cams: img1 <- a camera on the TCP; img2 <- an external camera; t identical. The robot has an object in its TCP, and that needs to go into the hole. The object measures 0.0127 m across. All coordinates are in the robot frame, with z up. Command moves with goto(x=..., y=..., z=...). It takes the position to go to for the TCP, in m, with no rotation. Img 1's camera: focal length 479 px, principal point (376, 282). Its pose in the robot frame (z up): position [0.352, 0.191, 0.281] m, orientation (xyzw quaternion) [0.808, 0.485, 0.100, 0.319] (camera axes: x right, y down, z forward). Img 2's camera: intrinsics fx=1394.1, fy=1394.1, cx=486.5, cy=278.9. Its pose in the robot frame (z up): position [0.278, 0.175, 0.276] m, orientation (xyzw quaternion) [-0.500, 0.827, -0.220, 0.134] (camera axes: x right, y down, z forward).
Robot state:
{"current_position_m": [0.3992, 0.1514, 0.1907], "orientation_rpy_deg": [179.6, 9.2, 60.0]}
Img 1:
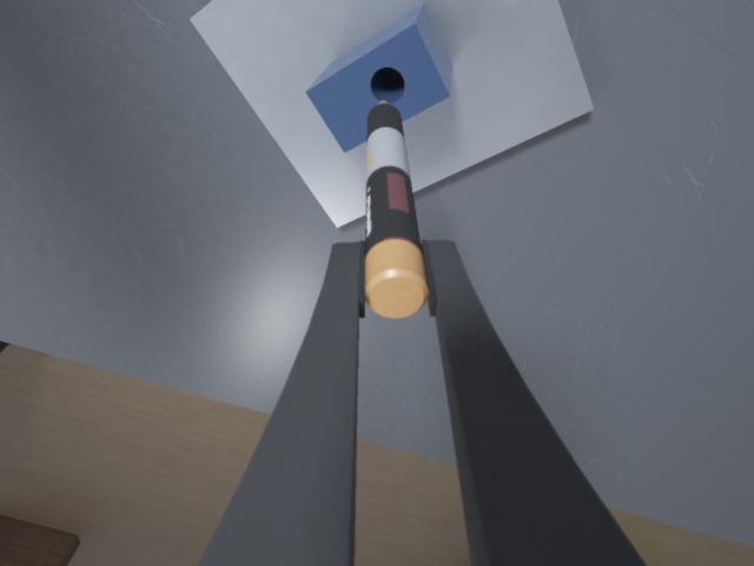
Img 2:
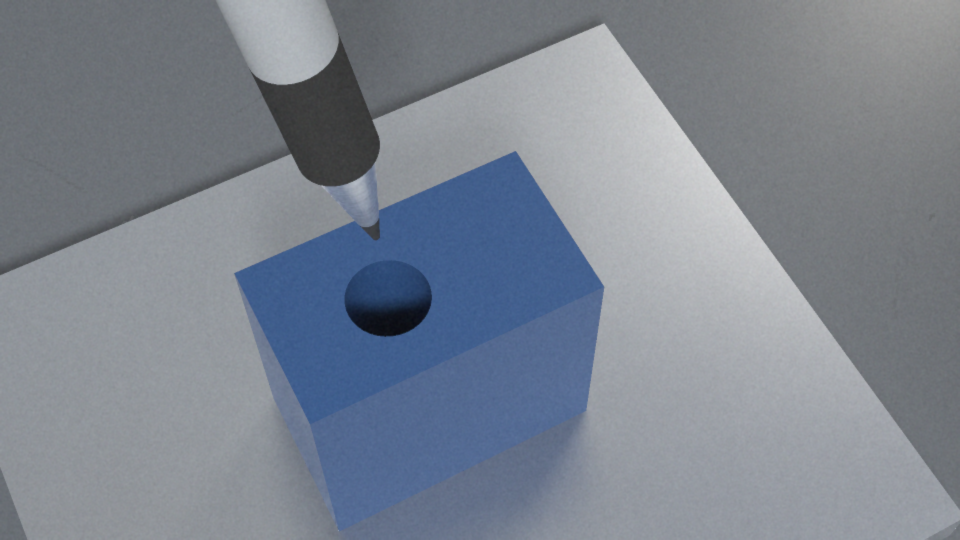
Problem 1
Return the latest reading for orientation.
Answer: [179.6, 9.2, 60.0]
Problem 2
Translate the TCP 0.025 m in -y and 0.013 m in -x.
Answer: goto(x=0.3862, y=0.1264, z=0.1907)
